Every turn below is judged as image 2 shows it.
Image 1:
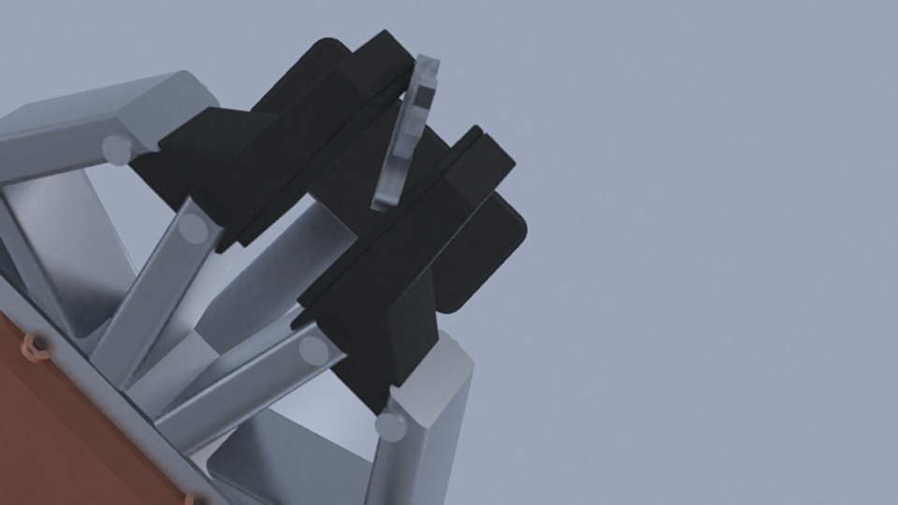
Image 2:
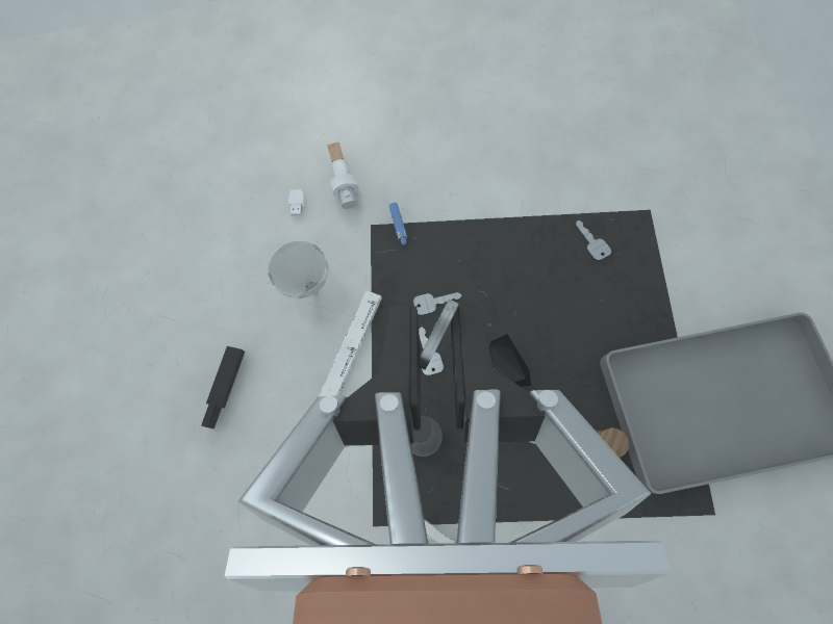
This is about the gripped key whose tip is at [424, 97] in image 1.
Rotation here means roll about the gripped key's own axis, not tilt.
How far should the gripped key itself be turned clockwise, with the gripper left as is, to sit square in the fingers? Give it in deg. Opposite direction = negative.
-29

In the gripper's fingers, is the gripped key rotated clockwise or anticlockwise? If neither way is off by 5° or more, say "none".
clockwise
